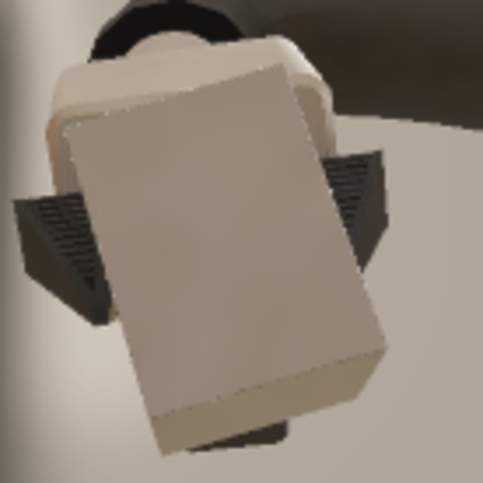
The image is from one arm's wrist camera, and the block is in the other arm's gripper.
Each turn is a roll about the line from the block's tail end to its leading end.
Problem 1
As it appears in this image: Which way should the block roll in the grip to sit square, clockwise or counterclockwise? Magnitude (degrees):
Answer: 9 deg clockwise
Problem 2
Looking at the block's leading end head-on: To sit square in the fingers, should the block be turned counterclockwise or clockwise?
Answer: clockwise
